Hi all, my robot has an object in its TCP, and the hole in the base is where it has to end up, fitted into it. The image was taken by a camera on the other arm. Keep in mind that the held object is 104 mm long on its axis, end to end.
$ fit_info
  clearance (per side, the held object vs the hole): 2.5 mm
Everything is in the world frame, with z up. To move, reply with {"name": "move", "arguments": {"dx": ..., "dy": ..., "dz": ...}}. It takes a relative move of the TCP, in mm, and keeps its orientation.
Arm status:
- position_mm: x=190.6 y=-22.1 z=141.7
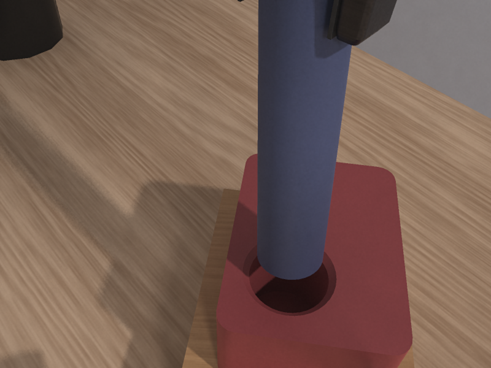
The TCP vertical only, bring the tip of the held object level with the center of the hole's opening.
{"name": "move", "arguments": {"dx": 0.0, "dy": 0.0, "dz": -8.0}}
